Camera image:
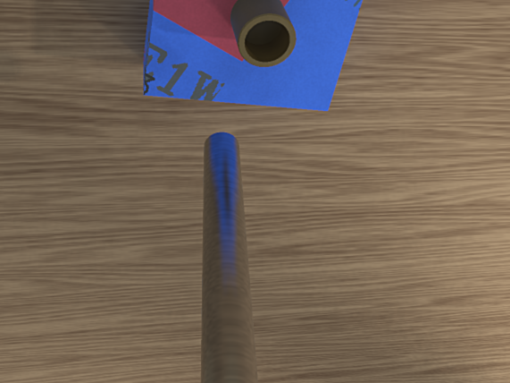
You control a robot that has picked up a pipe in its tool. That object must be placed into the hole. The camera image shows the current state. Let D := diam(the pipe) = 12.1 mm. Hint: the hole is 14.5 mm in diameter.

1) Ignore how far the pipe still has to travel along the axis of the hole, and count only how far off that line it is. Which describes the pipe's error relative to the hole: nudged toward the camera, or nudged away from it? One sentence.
It's nudged away from the camera.

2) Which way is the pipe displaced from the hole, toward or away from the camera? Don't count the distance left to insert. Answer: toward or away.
away

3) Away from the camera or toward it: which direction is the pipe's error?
Away from the camera.

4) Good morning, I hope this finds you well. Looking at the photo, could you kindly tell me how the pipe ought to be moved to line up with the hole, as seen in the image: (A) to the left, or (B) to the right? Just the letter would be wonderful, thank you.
B

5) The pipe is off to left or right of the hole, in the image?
Left

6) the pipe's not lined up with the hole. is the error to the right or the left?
to the left

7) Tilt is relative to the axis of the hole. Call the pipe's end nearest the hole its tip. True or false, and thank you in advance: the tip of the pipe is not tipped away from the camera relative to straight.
False

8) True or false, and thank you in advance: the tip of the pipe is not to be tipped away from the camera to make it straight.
True

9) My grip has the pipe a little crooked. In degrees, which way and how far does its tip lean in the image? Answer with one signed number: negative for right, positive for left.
-4°
